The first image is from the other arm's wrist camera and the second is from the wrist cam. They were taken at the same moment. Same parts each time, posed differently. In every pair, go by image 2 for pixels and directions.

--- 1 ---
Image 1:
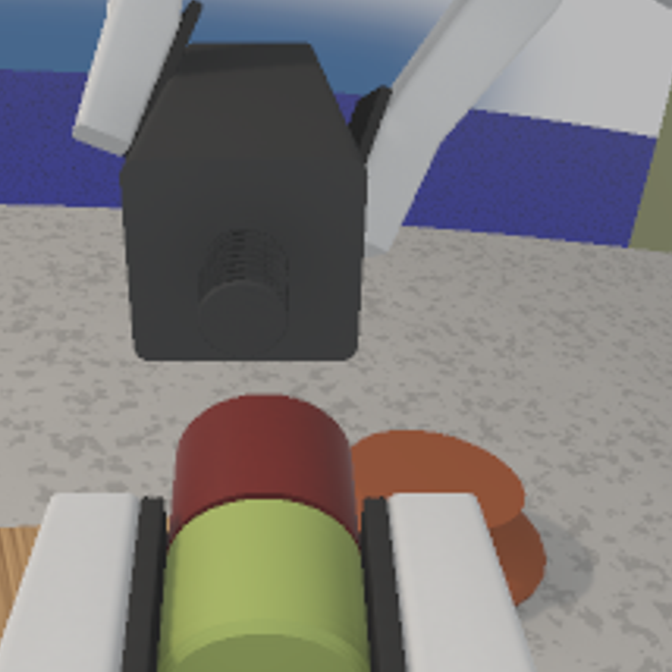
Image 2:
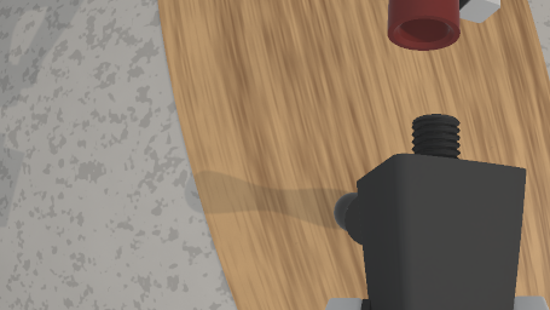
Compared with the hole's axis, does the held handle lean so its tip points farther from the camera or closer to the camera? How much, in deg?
0 degrees

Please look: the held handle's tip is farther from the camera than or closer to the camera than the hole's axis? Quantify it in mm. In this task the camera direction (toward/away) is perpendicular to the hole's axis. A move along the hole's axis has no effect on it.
0 mm

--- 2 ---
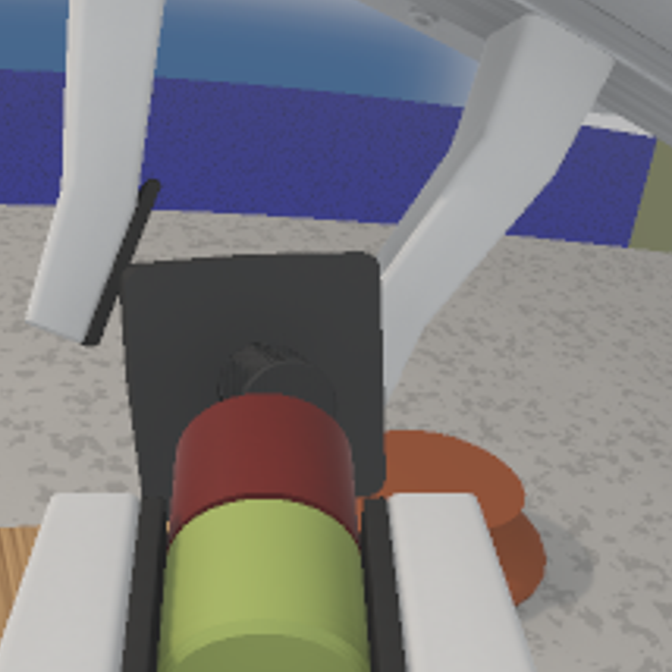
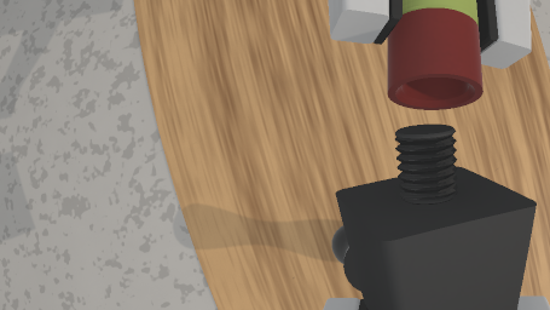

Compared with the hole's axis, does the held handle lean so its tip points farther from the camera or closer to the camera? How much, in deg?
29 degrees closer

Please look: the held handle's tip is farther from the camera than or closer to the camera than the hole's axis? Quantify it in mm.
2 mm closer

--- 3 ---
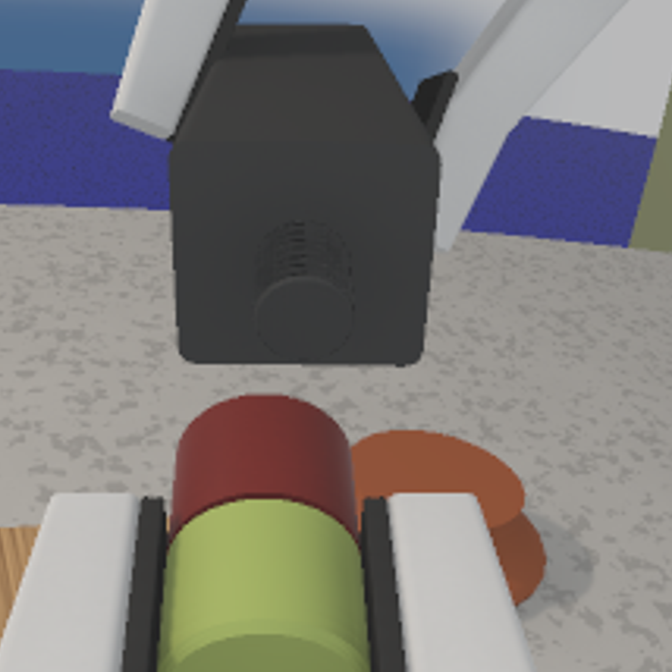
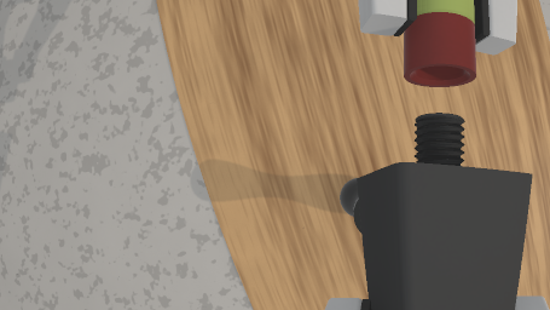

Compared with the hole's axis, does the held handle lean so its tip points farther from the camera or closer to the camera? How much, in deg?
0 degrees

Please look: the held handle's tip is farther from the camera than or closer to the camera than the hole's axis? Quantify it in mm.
8 mm closer
